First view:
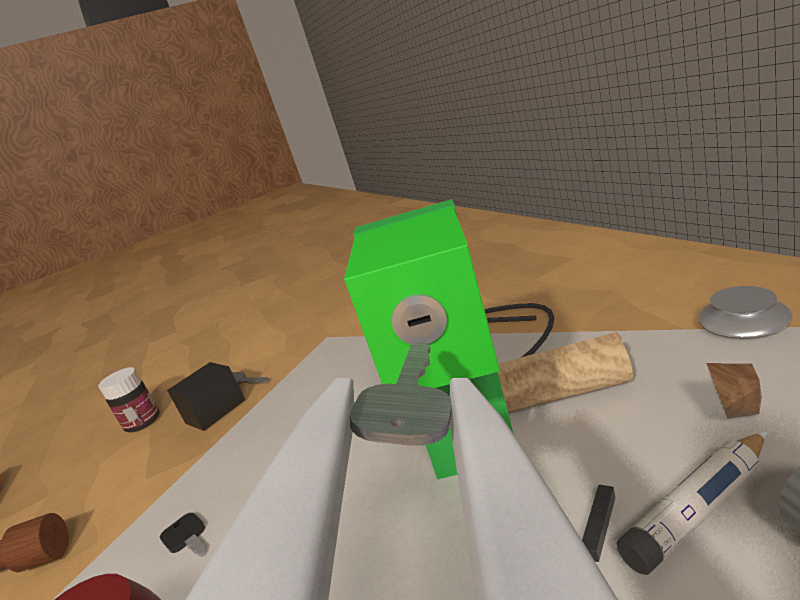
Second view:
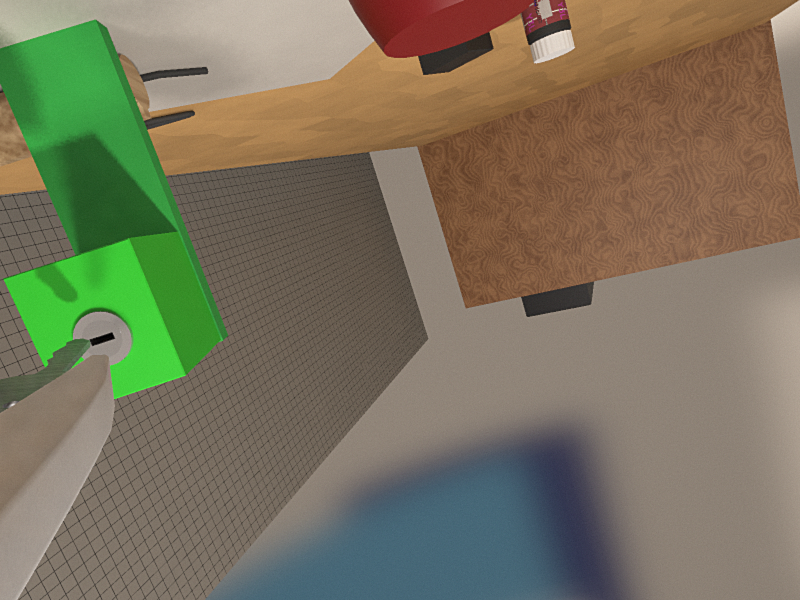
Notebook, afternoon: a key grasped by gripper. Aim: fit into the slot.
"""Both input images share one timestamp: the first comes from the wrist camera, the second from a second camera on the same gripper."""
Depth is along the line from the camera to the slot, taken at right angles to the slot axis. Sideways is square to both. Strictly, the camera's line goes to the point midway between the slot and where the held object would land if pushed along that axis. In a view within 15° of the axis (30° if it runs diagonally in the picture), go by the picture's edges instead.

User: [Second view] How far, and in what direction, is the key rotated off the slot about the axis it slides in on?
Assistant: 16 degrees clockwise
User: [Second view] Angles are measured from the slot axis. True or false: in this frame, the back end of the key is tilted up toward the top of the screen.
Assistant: False
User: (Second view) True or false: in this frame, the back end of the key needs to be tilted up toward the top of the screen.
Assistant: True
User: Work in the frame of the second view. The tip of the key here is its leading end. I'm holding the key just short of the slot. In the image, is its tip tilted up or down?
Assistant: Up
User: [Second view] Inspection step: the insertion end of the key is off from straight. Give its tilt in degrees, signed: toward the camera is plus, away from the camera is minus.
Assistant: -7°
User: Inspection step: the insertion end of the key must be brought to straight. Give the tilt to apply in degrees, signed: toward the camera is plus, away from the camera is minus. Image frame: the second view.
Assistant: 7°
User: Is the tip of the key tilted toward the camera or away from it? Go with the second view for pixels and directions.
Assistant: away
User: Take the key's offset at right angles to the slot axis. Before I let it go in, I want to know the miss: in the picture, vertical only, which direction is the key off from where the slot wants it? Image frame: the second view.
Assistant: Up
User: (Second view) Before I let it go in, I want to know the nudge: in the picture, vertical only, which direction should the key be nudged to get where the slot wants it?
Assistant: Down
